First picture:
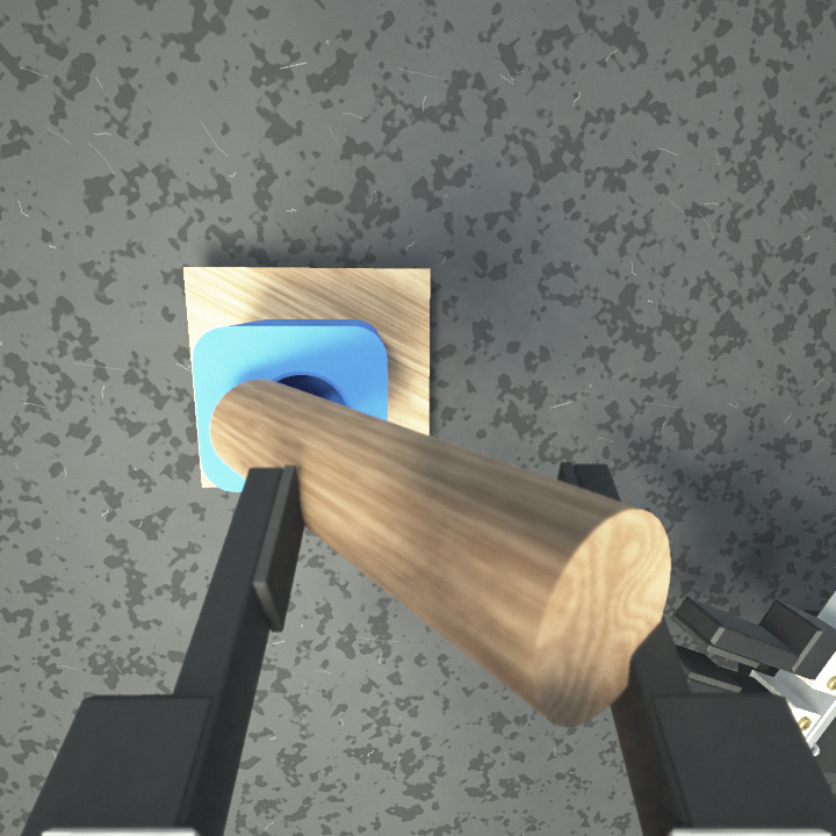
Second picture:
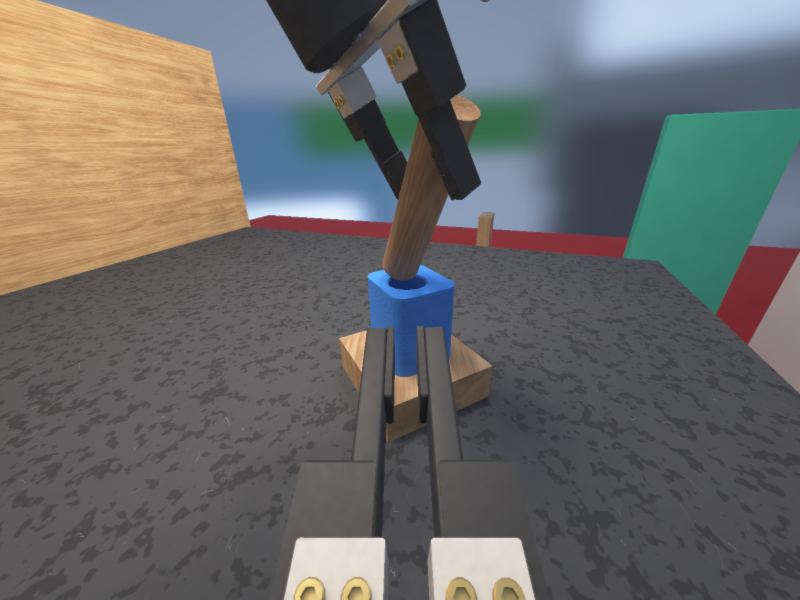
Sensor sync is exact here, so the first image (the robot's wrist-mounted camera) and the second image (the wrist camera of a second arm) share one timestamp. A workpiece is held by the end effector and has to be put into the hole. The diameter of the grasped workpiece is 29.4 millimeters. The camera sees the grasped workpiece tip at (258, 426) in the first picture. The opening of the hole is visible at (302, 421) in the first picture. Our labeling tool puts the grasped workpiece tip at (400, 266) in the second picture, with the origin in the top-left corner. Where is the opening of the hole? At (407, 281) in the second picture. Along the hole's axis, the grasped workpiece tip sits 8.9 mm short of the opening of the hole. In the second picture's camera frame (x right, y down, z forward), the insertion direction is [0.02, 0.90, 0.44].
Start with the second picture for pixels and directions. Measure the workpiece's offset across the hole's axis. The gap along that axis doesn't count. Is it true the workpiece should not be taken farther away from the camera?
Yes
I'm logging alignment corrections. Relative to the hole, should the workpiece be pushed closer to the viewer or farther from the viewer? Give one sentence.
It should be pushed closer to the viewer.
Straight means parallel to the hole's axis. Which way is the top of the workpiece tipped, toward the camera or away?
toward
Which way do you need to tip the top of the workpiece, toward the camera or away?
away
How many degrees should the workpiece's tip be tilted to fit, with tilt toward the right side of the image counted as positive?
13°
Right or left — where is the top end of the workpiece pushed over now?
It is pushed over to the right.
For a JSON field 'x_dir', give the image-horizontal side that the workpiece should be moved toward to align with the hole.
right
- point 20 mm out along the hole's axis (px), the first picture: (294, 436)
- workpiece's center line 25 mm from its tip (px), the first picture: (293, 445)
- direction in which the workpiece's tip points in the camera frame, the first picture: [-0.60, -0.19, 0.78]
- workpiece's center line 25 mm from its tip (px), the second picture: (407, 244)
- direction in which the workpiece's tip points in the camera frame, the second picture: [-0.21, 0.57, 0.80]
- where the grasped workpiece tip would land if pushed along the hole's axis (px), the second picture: (400, 276)
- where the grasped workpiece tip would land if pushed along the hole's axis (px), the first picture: (264, 420)
